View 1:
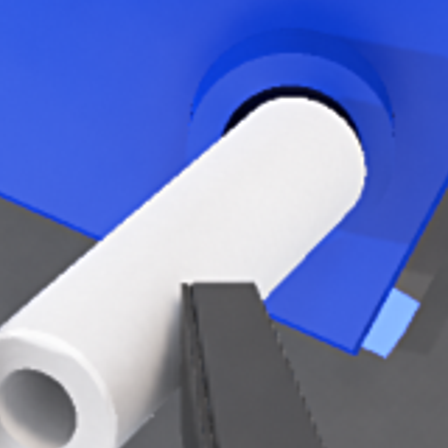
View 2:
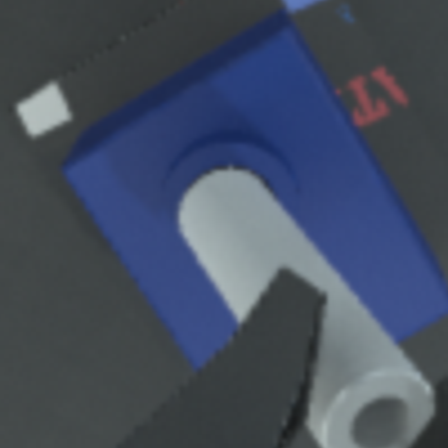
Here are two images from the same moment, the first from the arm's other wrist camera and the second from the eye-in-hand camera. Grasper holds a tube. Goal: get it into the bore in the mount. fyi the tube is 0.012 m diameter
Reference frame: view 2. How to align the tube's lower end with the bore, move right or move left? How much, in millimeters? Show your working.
Leading end at [224, 212], bore at [230, 211]
Gap along the axis ≈ 2.3 mm
Pushed straight in, it lands at [225, 207]
Its miss has a component of 5.2 px left
Scale that way ≈ 7.74 px/mm
Offset = 5.2 / 7.74 = 0.7 mm
So: right, 0.7 mm

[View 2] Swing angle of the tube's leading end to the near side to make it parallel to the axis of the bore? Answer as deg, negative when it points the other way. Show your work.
Leading end at [224, 212]
50 mm back along its center line: [378, 420]
If it were straight, that would be at [213, 353]
The difference has a component of 68.2 px to the far side
At about 9.79 px/mm, that's 68.2 / 9.79 = 7.0 mm
Its rear end leans asin(7.0 / 50) = 8° that way, so its leading end points to the near side
So: -8

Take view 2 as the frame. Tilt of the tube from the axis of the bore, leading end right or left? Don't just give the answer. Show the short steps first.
Leading end at [224, 212]
50 mm back along its center line: [378, 420]
If it were straight, that would be at [213, 353]
The difference has a component of 172.7 px right
At about 10.59 px/mm, that's 172.7 / 10.59 = 16.3 mm
Its rear end leans asin(16.3 / 50) = 19° that way, so its leading end points left
So: left

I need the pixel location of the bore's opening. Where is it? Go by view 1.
[290, 152]

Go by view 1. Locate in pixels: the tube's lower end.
[299, 162]

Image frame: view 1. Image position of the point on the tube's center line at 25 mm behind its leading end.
[184, 270]

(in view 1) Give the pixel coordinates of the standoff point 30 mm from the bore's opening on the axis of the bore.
[286, 282]

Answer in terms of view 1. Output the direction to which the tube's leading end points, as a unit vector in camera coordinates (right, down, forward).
[0.46, -0.34, 0.82]

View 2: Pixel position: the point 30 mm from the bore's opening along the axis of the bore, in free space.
[225, 284]

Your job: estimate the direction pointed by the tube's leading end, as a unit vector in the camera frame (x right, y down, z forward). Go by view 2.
[-0.36, -0.40, 0.84]

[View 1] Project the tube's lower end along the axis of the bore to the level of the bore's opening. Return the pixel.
[299, 154]
